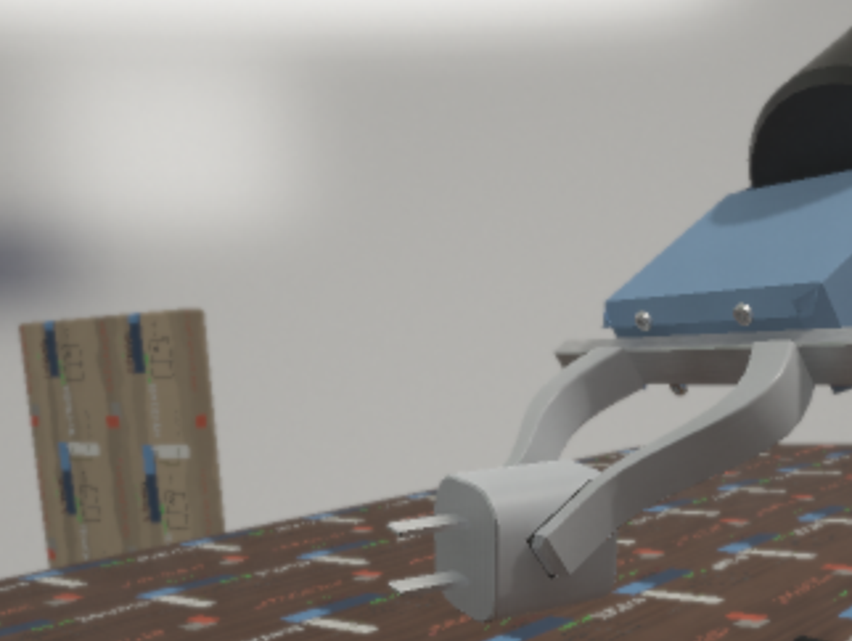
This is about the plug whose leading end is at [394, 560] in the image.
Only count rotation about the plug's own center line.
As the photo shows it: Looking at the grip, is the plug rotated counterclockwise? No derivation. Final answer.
No
